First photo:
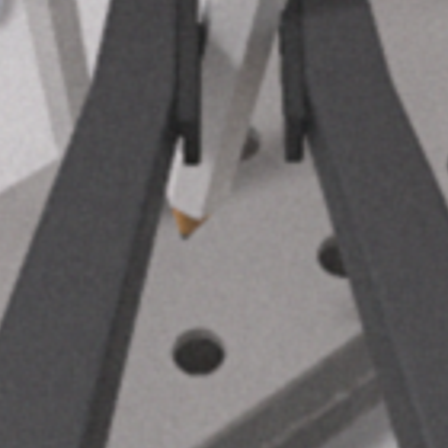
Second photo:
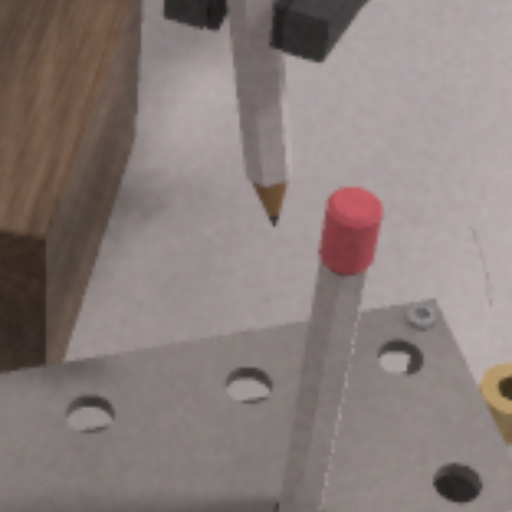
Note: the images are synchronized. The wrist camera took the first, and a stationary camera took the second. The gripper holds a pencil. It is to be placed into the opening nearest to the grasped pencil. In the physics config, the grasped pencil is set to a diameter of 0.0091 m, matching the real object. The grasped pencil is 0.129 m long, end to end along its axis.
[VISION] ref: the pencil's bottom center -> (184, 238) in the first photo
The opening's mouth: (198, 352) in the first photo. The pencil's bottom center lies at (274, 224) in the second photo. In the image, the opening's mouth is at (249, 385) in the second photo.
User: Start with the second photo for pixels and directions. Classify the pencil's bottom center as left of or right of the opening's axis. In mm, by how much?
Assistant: right, 0.7 mm
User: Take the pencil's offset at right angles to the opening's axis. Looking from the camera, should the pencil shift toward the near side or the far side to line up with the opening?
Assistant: Near side
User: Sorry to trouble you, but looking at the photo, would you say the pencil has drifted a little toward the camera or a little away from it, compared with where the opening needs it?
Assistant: away
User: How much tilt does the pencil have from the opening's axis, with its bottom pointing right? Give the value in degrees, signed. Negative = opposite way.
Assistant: 10
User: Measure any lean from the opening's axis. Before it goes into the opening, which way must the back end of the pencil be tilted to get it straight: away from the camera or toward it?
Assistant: The back end must be tilted 3° toward the camera.
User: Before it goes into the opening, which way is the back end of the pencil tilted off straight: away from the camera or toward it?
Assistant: The back end is tilted 3° away from the camera.
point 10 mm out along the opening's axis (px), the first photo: (196, 327)
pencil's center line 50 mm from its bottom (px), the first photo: (239, 22)
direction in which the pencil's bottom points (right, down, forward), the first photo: [-0.17, 0.63, 0.75]
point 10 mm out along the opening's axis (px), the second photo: (253, 353)
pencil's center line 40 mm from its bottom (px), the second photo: (257, 50)
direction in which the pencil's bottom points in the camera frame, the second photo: [0.07, 0.70, 0.71]
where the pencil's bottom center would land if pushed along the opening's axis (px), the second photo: (253, 375)
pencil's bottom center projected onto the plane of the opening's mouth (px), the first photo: (198, 365)
